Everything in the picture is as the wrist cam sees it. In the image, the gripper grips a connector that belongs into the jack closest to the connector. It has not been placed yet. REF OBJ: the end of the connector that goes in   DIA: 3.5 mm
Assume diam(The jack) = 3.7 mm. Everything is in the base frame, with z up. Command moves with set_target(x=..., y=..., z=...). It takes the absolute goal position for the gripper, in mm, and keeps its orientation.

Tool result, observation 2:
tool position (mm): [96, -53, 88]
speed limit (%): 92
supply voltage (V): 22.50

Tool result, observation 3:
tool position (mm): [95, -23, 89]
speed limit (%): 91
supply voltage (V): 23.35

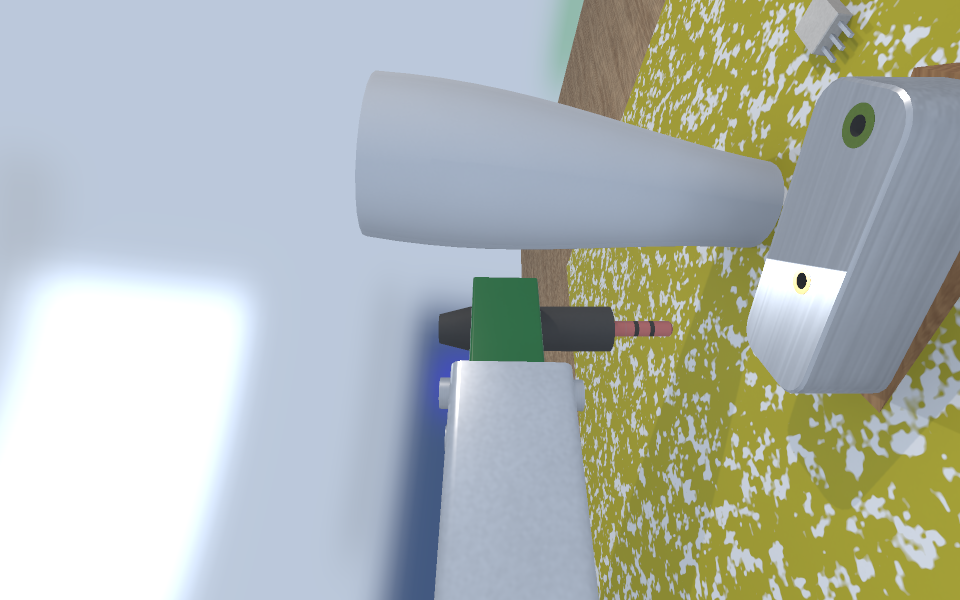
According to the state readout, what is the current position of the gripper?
[95, -23, 89]
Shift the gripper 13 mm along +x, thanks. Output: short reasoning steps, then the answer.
Now at [95, -23, 89]
Move by [13, 0, 0]
x: 95 + 13 = 108
y: -23 + 0 = -23
z: 89 + 0 = 89
Final answer: set_target(x=108, y=-23, z=89)
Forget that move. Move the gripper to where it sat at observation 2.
set_target(x=96, y=-53, z=88)
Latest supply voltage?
23.35 V
